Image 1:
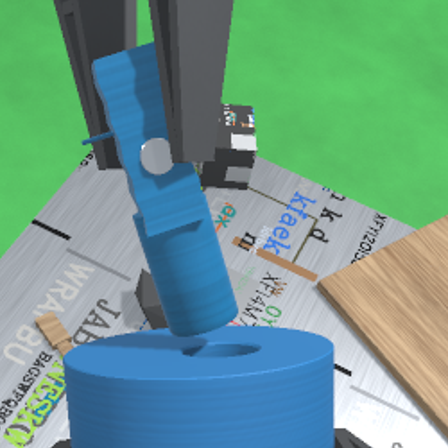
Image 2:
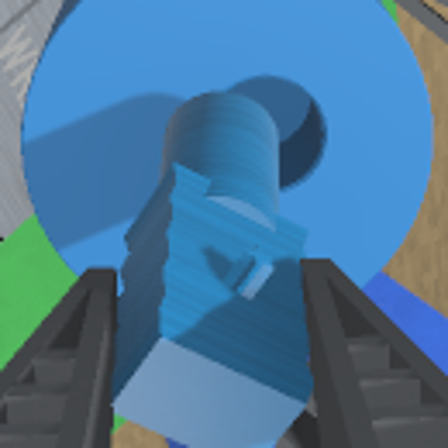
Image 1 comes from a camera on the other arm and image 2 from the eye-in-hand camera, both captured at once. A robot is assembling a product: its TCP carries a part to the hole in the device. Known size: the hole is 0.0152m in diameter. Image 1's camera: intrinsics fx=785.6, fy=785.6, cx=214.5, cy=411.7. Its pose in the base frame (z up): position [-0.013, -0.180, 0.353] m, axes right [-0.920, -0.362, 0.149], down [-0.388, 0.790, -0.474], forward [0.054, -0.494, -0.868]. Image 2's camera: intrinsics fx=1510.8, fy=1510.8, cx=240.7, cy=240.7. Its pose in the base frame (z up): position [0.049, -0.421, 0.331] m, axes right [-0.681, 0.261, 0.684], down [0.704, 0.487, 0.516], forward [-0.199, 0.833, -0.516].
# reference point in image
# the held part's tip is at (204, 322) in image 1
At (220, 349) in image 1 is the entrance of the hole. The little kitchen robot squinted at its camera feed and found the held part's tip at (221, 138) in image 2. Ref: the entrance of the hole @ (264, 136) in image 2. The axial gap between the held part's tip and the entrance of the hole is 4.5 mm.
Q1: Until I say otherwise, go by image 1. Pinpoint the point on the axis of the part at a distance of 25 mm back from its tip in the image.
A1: (166, 198)
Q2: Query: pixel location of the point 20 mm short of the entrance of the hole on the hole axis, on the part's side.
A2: (215, 244)
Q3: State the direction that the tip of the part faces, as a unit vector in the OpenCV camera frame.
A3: [0.28, 0.88, 0.38]
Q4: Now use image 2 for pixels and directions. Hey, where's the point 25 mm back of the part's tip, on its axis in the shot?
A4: (215, 255)
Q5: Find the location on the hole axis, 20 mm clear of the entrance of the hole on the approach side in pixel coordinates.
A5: (273, 182)
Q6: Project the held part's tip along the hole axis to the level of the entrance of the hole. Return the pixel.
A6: (220, 129)
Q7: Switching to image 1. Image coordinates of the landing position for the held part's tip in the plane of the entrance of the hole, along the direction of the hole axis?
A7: (205, 344)
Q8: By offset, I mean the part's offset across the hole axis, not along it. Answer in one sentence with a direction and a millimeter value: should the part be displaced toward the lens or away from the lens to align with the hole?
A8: It should be displaced 5.0 mm toward the lens.
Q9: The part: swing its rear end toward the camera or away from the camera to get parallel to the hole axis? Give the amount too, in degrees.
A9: 8° away
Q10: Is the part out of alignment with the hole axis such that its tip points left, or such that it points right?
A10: right
